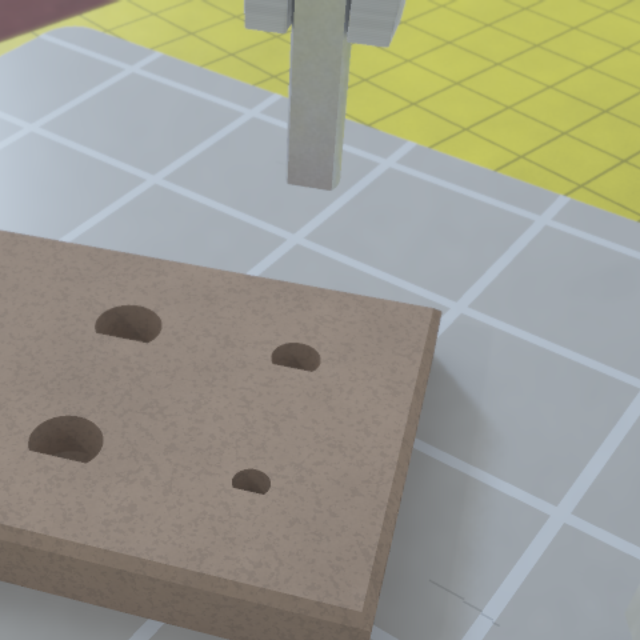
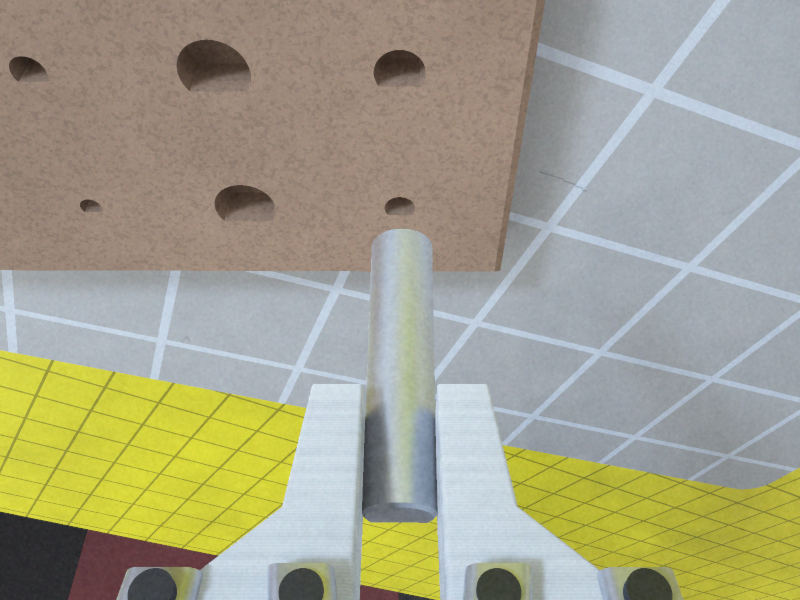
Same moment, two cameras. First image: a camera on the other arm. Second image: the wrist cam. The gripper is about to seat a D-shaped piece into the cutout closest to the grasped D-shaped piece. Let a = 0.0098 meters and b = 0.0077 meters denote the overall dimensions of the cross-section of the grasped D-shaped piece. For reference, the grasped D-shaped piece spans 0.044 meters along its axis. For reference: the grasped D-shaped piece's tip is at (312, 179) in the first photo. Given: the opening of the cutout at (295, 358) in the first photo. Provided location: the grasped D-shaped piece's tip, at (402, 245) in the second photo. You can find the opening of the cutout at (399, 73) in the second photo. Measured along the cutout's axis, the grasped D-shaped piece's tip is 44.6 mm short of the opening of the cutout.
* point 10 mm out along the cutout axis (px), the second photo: (399, 103)
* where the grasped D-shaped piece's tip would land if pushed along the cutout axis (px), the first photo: (296, 366)
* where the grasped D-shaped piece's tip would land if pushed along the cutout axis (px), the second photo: (402, 83)

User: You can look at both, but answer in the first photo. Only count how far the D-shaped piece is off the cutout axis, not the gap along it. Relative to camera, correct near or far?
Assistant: Far

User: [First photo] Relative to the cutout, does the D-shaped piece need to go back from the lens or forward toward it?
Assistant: Back from the lens, 2 mm.
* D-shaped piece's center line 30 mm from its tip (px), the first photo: (321, 29)
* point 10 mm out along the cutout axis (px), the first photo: (299, 321)

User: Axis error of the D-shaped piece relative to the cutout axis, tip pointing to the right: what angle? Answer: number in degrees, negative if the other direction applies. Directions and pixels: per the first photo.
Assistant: 1

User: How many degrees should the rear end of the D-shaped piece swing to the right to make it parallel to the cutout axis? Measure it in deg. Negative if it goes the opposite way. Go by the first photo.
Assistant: 1
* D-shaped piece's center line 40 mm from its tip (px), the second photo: (399, 488)

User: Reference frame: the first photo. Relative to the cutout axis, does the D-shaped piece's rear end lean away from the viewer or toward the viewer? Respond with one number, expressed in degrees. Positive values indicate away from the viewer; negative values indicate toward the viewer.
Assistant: -6

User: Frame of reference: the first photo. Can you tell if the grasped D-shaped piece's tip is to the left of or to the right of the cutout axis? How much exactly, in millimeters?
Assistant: 0 mm
